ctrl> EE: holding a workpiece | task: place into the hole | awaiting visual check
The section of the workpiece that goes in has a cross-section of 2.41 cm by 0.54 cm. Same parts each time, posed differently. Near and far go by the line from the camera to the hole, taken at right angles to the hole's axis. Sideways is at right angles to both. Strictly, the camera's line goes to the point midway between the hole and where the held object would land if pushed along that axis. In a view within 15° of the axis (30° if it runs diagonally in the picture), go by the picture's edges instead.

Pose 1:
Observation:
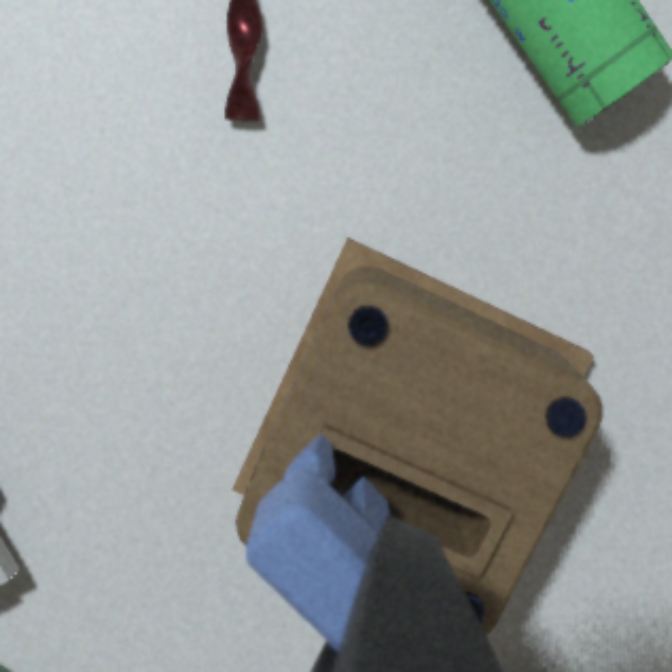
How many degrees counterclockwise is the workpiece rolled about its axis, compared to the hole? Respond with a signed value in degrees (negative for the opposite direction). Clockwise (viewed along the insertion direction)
-21.3
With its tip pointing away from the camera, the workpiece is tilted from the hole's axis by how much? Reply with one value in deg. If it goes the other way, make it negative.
0.8
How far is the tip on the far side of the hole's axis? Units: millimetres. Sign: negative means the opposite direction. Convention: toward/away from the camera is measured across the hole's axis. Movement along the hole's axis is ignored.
-1
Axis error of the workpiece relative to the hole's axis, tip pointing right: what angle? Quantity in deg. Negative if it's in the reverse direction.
-0.9
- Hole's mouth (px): [403, 503]
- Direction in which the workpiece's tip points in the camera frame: [-0.02, -0.19, 0.98]

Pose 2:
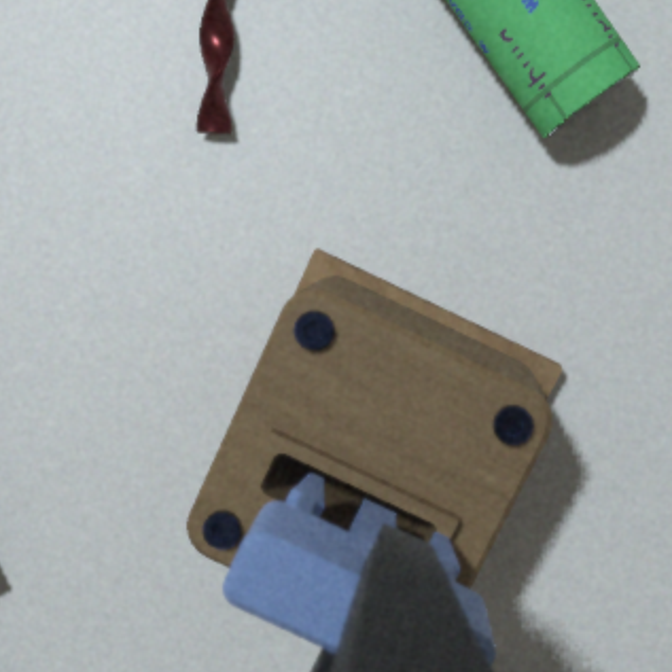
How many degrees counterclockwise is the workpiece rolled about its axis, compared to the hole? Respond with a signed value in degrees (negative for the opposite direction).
0.0
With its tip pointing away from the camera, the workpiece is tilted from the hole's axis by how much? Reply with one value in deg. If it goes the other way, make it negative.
3.6
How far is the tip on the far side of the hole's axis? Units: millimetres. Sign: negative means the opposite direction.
0
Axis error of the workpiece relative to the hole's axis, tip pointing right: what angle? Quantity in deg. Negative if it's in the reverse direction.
-1.2
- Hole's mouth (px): [348, 509]
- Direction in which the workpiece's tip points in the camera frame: [0.03, -0.12, 0.99]

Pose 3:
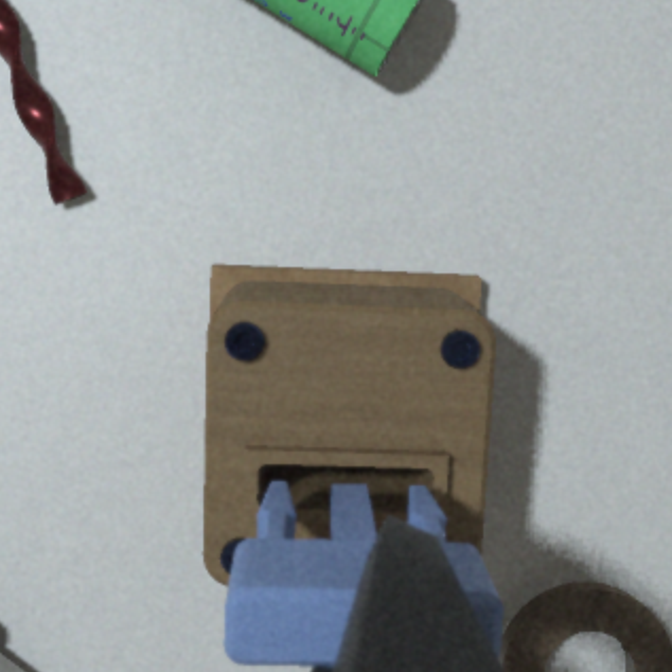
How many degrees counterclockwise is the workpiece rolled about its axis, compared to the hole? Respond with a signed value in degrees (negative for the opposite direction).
0.0
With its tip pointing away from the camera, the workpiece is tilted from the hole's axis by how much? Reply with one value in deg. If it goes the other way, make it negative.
0.0
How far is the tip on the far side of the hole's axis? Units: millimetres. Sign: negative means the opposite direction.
0
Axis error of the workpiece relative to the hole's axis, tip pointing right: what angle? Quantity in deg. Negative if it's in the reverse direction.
0.0
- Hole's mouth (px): [345, 488]
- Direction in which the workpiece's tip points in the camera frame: [-0.06, -0.20, 0.98]

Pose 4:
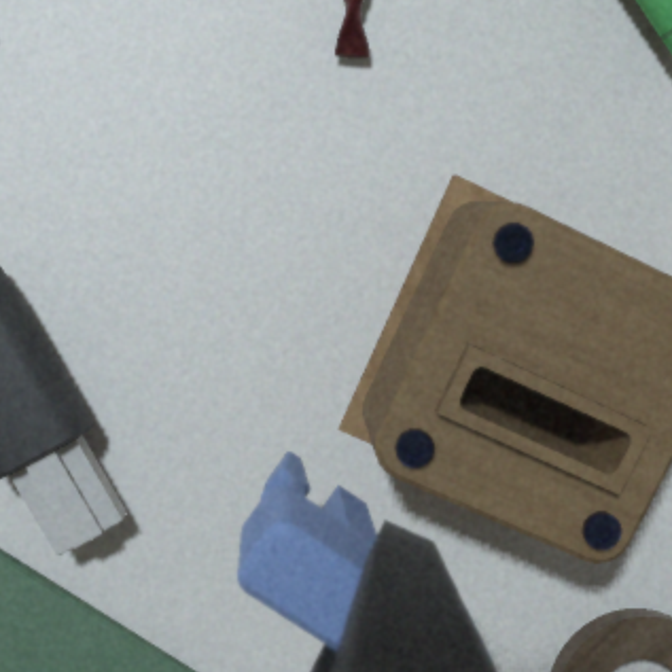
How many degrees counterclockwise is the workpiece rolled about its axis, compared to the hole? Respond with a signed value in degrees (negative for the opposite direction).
-10.9
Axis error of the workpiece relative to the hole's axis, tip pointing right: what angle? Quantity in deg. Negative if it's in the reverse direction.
-1.2
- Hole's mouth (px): [546, 421]
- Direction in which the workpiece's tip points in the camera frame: [-0.09, -0.17, 0.98]

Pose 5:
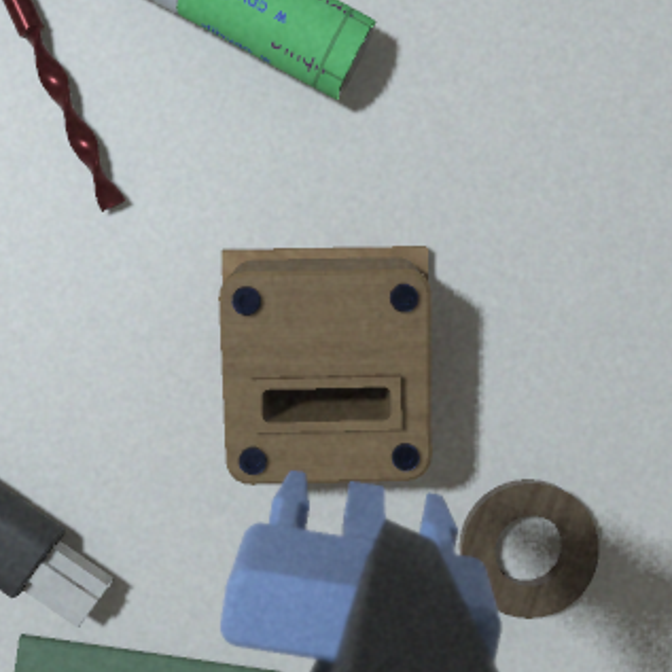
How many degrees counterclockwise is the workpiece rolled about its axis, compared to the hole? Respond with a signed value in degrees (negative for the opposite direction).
-10.6
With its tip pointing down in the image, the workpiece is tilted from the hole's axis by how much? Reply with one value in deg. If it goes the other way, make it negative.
0.0
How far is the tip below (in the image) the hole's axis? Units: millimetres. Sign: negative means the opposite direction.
0
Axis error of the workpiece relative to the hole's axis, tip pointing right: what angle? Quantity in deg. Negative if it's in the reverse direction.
2.3
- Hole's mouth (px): [326, 404]
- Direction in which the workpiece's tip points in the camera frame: [0.00, -0.20, 0.98]

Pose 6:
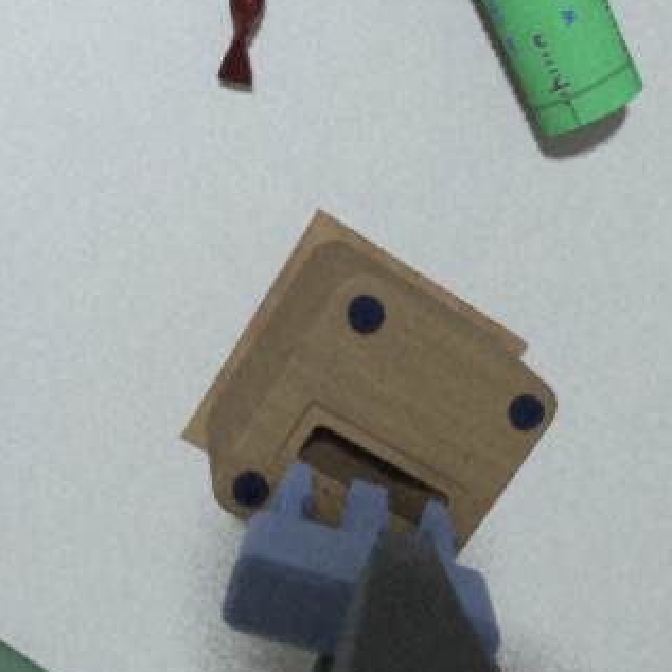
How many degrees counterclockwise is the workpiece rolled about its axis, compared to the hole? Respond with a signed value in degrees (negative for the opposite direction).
16.3
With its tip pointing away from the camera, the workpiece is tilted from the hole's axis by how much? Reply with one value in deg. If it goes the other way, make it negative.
10.3
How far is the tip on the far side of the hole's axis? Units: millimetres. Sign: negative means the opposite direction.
-5
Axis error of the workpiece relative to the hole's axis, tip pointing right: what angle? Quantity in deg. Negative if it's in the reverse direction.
7.0
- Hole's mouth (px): [374, 478]
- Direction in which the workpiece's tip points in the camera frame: [0.00, -0.20, 0.98]
